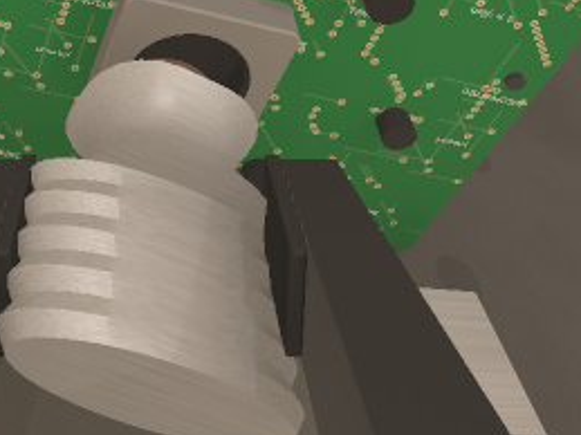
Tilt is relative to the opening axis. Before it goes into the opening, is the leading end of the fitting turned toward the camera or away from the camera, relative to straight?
away
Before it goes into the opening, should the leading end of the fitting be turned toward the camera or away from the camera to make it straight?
toward
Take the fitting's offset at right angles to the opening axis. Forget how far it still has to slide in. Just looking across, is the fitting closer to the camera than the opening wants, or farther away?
farther away
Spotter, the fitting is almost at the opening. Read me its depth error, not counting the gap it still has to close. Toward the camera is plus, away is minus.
-1.3 mm
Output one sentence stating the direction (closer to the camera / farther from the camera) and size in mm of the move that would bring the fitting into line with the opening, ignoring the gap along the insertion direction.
Move it 1.3 mm closer to the camera.
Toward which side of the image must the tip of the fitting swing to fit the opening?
Left
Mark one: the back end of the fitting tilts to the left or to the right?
left
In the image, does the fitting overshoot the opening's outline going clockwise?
Yes.
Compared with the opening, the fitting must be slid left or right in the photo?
Right
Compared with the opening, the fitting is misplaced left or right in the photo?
Left
